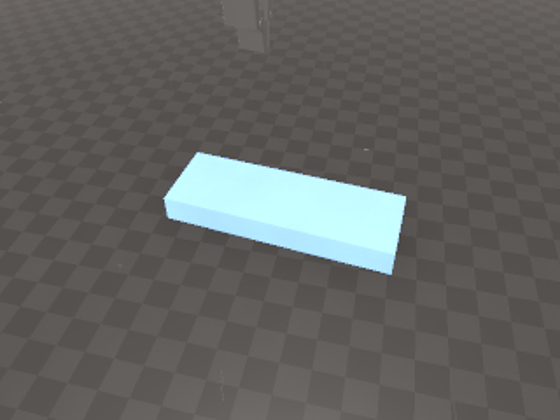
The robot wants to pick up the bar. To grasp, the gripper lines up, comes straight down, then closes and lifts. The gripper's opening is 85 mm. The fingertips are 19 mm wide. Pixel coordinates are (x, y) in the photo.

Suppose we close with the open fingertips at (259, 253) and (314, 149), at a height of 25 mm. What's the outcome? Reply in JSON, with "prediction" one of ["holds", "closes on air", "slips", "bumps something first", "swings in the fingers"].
{"prediction": "closes on air"}
